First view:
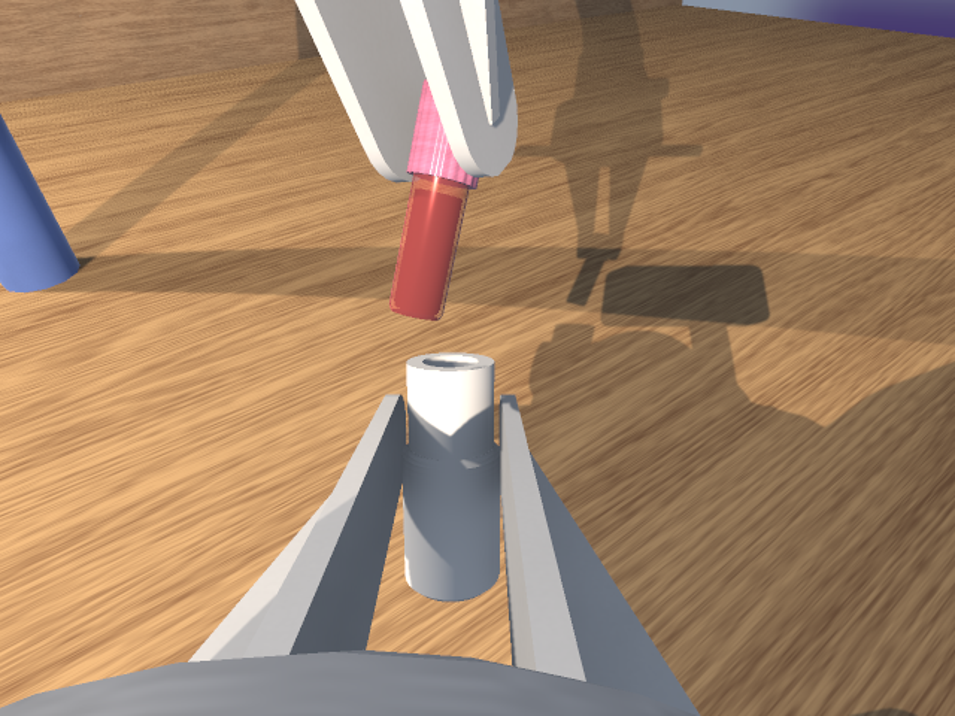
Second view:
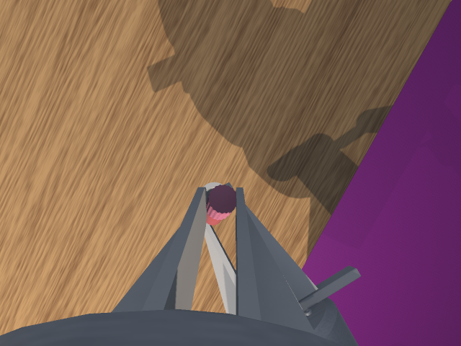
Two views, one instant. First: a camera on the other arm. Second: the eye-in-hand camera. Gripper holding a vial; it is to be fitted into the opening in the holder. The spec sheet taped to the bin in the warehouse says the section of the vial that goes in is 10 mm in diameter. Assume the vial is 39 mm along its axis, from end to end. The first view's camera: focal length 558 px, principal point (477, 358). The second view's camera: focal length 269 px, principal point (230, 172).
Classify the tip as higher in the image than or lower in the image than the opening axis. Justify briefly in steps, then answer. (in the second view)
Tip at (212, 216), opening at (214, 196)
Gap along the axis ≈ 11.2 mm
Pushed straight in, it lands at (214, 218)
Its miss has a component of 21.1 px toward the bottom of the picture
Scale that way ≈ 1.68 px/mm
Offset = 21.1 / 1.68 = 12.6 mm
Final answer: Lower
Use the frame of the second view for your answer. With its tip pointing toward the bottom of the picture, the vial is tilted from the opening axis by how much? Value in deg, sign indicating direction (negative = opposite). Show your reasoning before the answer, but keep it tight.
Tip at (212, 216)
30 mm back along its center line: (220, 203)
If it were straight, that would be at (207, 211)
The difference has a component of 7.6 px toward the top of the picture
At about 2.25 px/mm, that's 7.6 / 2.25 = 3.4 mm
Its tail end leans asin(3.4 / 30) = 7° that way, so its tip points toward the bottom of the picture
Final answer: 7
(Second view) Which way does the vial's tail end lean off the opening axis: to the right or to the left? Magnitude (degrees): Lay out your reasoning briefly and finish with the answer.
Tip at (212, 216)
30 mm back along its center line: (220, 203)
If it were straight, that would be at (207, 211)
The difference has a component of 12.3 px to the right
At about 2.24 px/mm, that's 12.3 / 2.24 = 5.5 mm
Its tail end leans asin(5.5 / 30) = 11° that way, so its tip points to the left
Final answer: 11 degrees right
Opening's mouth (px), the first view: (450, 361)
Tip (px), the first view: (415, 314)
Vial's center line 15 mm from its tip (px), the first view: (431, 232)
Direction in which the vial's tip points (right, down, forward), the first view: [-0.21, 0.96, 0.19]
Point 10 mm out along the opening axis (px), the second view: (212, 194)
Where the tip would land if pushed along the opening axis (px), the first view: (416, 373)
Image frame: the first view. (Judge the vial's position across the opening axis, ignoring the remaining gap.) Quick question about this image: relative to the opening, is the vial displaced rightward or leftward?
It's displaced leftward.
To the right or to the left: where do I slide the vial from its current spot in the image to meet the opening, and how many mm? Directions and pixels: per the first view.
To the right, 6.7 mm
